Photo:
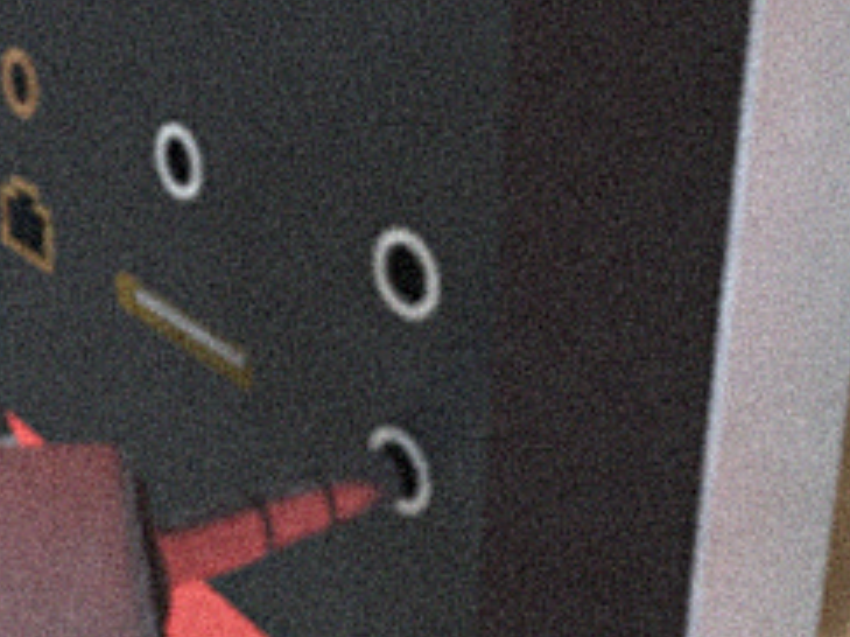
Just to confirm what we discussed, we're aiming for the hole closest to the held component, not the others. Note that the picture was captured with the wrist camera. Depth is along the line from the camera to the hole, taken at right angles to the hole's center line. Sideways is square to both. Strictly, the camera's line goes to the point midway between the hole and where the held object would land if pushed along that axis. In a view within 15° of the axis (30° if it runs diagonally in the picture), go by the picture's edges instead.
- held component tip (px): (387, 474)
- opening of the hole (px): (398, 470)
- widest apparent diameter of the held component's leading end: 46 px
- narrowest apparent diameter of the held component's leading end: 25 px
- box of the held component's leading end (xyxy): [372, 452, 402, 495]
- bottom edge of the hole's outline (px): (412, 501)
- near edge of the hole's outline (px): (417, 463)
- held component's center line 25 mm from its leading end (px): (181, 549)
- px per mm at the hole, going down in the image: 10.3
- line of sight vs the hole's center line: 54°
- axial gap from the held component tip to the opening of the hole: 1.5 mm
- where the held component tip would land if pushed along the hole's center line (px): (398, 470)
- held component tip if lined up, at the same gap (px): (387, 474)
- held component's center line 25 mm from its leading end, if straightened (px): (180, 549)
